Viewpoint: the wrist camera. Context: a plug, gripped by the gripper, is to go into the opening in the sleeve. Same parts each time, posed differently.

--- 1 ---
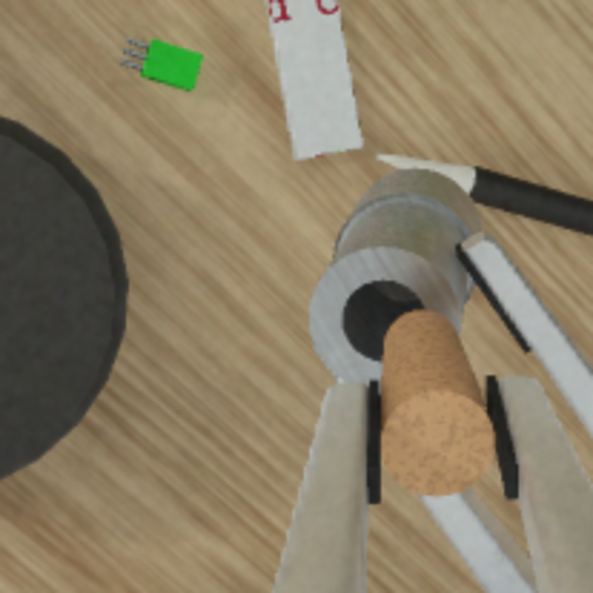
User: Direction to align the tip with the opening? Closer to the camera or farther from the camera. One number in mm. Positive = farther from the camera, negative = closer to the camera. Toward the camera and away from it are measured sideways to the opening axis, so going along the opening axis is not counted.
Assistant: 1.8

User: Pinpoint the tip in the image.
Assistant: (422, 346)

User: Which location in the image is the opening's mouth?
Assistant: (384, 321)

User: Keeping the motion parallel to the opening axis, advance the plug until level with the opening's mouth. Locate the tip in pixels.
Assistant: (427, 322)

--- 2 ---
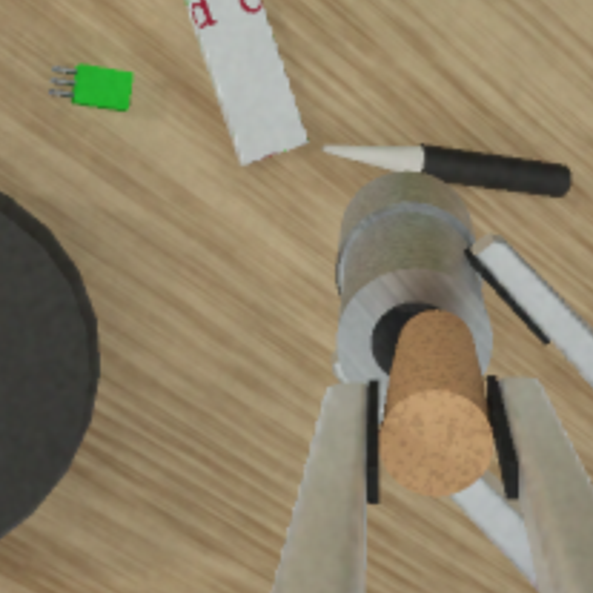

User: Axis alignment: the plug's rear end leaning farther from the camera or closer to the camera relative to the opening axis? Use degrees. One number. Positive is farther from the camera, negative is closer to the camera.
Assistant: -1.3

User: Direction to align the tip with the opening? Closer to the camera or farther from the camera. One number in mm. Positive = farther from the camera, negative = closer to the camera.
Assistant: 2.2

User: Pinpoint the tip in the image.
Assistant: (436, 346)

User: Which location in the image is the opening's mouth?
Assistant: (414, 343)

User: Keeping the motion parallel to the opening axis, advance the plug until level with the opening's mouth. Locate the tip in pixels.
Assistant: (433, 326)
